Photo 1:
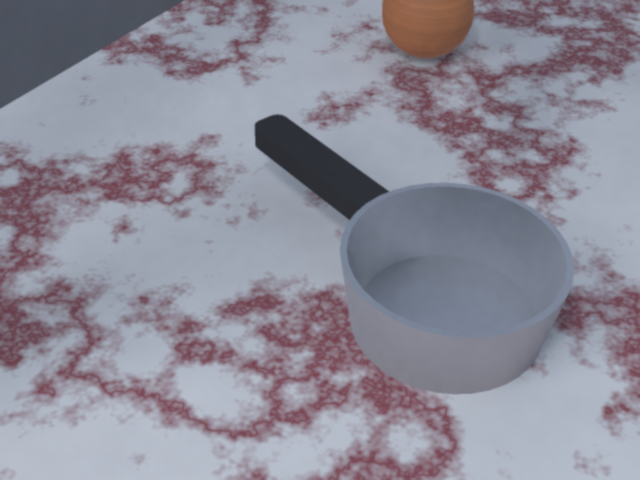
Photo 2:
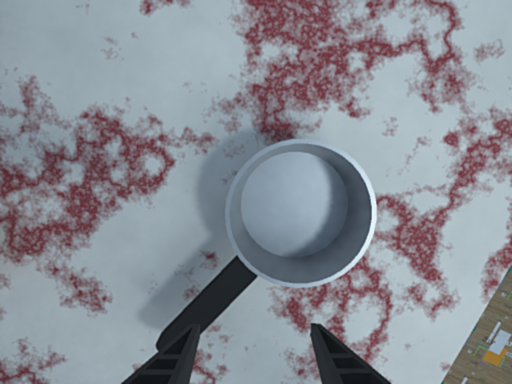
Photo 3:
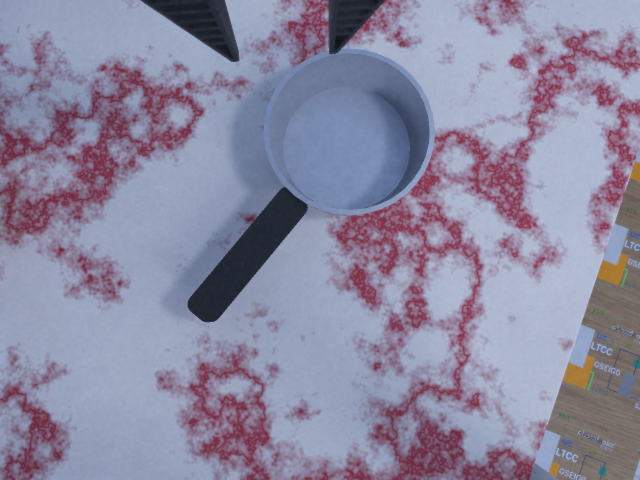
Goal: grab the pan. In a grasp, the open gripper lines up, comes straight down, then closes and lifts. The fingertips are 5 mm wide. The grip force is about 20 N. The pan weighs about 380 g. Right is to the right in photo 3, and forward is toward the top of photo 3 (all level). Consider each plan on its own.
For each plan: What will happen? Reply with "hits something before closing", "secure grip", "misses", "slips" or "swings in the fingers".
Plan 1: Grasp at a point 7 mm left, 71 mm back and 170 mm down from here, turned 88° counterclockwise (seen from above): hits something before closing
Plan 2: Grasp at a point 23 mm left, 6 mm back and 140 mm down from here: misses
